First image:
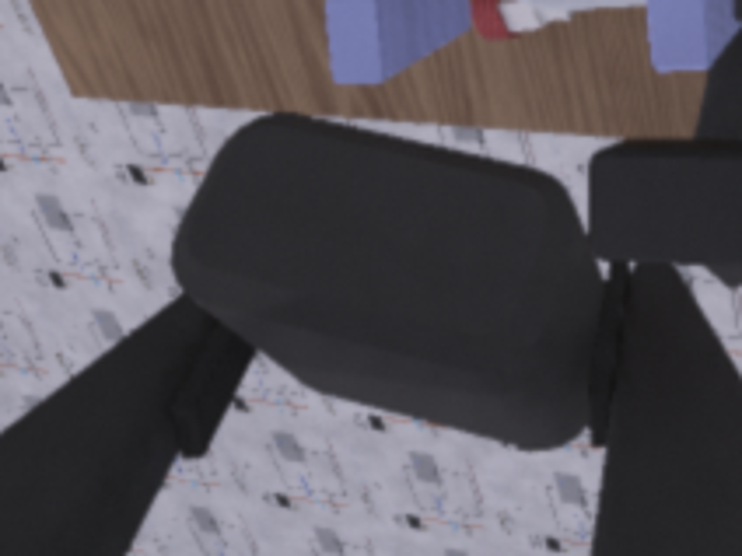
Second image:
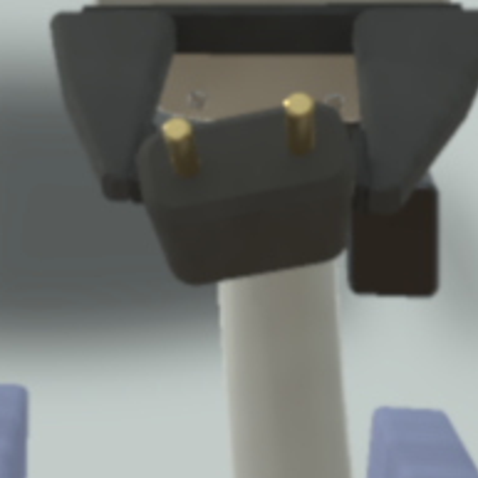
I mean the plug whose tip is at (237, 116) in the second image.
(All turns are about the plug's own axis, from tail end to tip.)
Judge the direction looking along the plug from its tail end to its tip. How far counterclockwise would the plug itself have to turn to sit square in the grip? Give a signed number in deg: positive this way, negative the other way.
14

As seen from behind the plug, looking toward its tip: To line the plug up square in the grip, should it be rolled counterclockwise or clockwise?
Counterclockwise

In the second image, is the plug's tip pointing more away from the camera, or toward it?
Toward

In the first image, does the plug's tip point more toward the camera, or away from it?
Away
